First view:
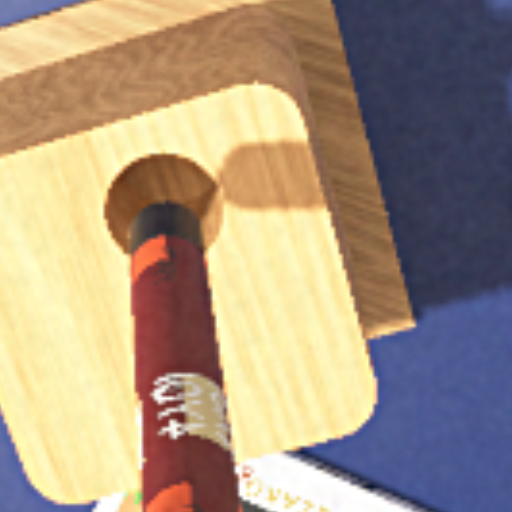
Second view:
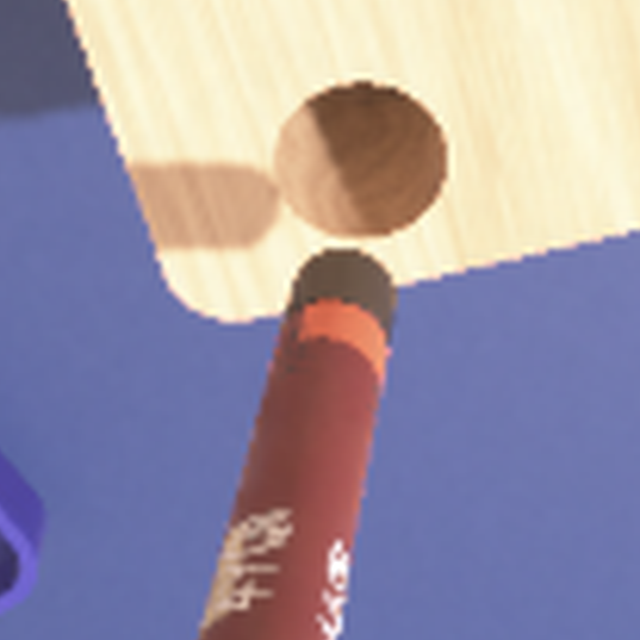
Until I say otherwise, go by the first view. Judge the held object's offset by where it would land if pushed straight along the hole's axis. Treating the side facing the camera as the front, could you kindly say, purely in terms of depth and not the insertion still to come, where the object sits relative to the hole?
In front of it
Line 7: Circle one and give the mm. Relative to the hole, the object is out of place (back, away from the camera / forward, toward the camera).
Forward, toward the camera, 3.7 mm
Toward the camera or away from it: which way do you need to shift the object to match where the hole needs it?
Away
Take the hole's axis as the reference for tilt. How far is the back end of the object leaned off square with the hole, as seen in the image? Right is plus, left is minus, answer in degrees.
5°
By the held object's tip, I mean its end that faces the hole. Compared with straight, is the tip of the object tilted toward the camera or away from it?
The tip is tilted 4° toward the camera.
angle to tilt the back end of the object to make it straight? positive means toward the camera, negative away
+4°
